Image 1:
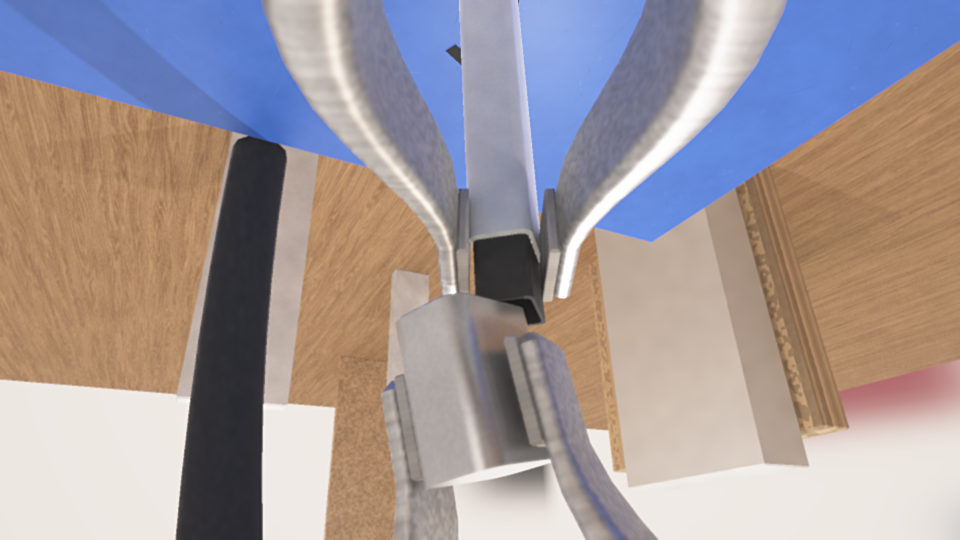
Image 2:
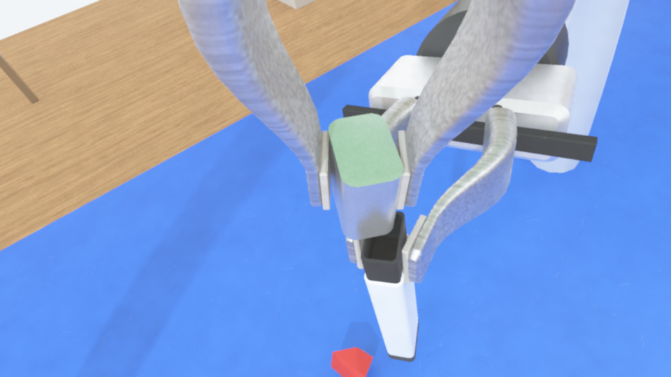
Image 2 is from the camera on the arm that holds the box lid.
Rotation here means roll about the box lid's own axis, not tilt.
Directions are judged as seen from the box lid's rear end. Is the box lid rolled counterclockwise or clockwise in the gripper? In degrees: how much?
13 degrees counterclockwise
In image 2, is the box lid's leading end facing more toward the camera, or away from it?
Away
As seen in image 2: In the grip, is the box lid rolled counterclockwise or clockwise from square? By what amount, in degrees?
13 degrees counterclockwise
